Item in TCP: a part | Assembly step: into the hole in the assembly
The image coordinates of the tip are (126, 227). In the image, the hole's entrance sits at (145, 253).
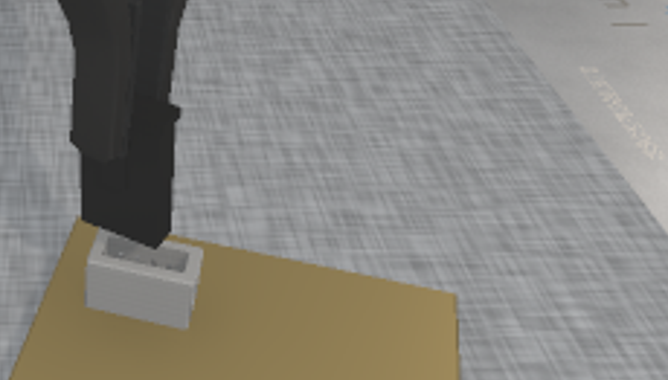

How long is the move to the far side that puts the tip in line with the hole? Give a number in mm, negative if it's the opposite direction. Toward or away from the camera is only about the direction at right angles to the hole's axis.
1.4
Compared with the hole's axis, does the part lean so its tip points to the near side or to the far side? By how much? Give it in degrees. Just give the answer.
1.7° to the far side
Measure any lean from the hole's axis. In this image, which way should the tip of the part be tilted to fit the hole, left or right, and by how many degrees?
Left, 4.0 degrees
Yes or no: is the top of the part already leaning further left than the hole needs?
yes
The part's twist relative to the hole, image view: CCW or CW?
CW
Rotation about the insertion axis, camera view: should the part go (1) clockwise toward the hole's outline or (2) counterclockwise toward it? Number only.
2
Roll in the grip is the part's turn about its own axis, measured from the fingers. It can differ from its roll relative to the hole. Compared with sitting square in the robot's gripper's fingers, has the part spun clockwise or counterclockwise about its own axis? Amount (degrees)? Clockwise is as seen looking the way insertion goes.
3.7° counterclockwise
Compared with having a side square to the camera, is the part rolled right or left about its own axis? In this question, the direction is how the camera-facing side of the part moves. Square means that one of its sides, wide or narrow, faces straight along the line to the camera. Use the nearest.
Left
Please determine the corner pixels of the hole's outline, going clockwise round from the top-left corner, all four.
(108, 235), (189, 252), (184, 273), (101, 255)
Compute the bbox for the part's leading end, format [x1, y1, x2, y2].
[81, 204, 171, 251]
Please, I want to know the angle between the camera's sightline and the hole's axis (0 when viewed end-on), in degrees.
47.7
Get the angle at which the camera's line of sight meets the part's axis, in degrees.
47.6
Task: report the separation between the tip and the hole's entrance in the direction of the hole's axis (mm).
7.1
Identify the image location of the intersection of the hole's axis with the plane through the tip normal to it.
(149, 224)
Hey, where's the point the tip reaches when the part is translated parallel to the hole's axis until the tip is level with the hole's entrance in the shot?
(123, 256)
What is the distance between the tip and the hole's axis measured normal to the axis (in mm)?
4.2
